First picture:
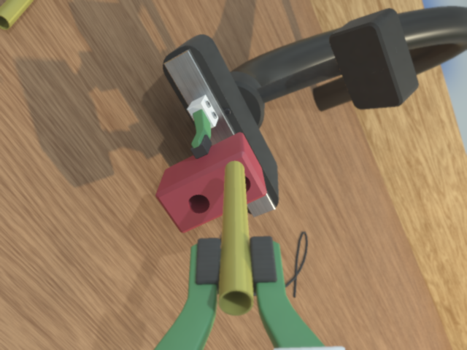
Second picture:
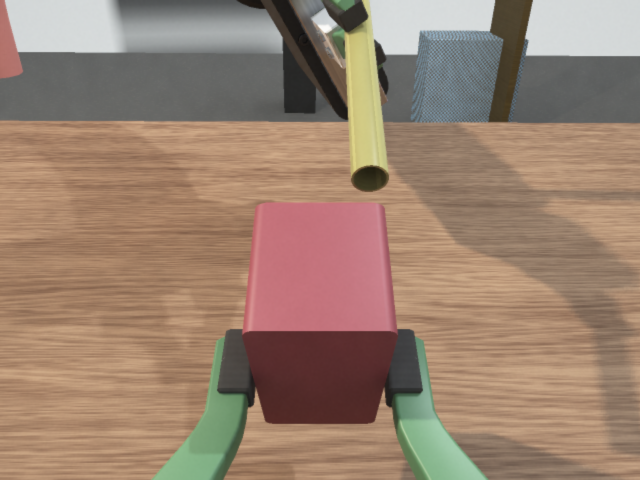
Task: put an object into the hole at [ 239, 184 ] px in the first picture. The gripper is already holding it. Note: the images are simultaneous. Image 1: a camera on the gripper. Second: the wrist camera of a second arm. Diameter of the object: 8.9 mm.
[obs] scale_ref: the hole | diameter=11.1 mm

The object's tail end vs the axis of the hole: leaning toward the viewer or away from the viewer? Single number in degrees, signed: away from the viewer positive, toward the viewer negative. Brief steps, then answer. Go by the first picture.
If it were straight, the object would be seen about 24° from end-on
It's seen about 24° from end-on
Its tail end leans 24 - 24 = 0°
Answer: 0
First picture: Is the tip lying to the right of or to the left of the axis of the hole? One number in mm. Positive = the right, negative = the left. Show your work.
Tip at (234, 169), hole at (239, 184)
Gap along the axis ≈ 11.1 mm
Pushed straight in, it lands at (234, 160)
Its miss has a component of 4.0 px to the left
Scale that way ≈ 2.03 px/mm
Offset = 4.0 / 2.03 = 2.0 mm
Answer: -2.0
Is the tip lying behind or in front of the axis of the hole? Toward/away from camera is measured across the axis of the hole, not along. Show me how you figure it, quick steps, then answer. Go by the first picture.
The first picture: tip at (234, 169), hole at (239, 184)
The second picture: tip at (370, 179), hole at (315, 225)
Let g be the gap along the axis, d the offset away from the first picture's camera, and s the offset to the right in the first picture
s ≈ -2.0 mm
In the first picture it looks -6.9 mm out along the axis: 0.44 g + 0.9 d + 0.01 s = -6.9
In the second picture it looks 11.0 mm out along the axis: 0.78 g - 0.27 d + 0.57 s = 11.0
Solving: g = 11.0 mm, d = -13.0 mm
Answer: In front
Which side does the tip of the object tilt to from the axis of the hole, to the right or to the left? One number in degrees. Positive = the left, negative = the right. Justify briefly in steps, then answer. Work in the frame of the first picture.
Tip at (234, 169)
50 mm back along its center line: (235, 230)
If it were straight, that would be at (237, 230)
The difference has a component of 2.0 px to the left
At about 3.0 px/mm, that's 2.0 / 3.0 = 0.7 mm
Its tail end leans asin(0.7 / 50) = 1° that way, so its tip points to the right
Answer: -1
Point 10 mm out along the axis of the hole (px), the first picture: (240, 194)
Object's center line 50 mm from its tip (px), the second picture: (360, 58)
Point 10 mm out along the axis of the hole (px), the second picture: (315, 192)
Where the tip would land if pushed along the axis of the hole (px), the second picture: (373, 215)
